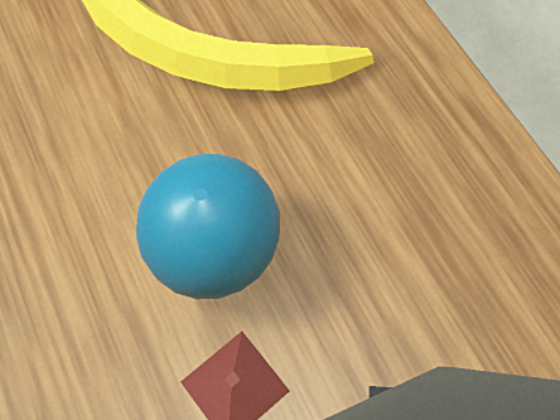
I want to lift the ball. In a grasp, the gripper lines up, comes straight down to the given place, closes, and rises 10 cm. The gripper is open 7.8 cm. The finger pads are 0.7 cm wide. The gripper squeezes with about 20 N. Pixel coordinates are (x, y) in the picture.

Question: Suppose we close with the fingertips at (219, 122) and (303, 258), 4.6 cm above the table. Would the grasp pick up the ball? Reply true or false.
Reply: false
